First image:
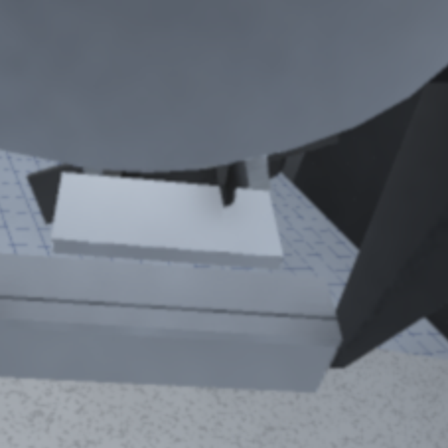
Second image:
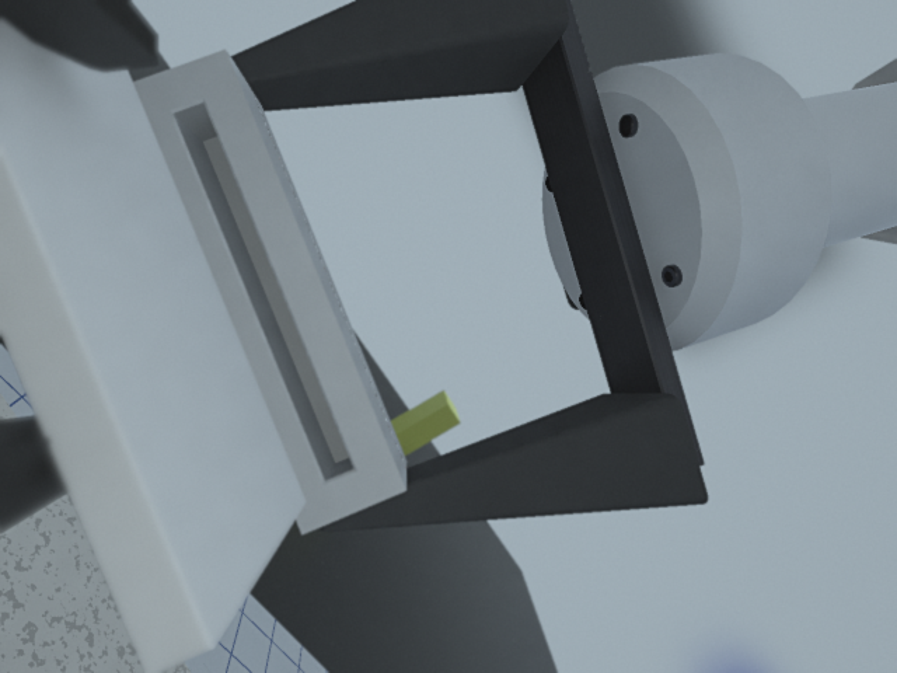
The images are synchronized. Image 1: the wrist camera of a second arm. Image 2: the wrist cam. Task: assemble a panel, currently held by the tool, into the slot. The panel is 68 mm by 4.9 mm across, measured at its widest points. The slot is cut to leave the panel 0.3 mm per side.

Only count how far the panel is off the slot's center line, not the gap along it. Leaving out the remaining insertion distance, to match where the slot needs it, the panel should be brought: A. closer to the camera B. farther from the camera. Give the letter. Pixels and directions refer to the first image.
A
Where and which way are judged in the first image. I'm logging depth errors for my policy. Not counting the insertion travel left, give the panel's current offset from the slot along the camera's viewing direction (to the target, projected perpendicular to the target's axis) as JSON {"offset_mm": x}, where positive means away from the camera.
{"offset_mm": 3}
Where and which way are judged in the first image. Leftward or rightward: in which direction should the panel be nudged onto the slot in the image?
Leftward
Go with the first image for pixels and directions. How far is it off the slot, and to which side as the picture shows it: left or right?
2 mm to the right
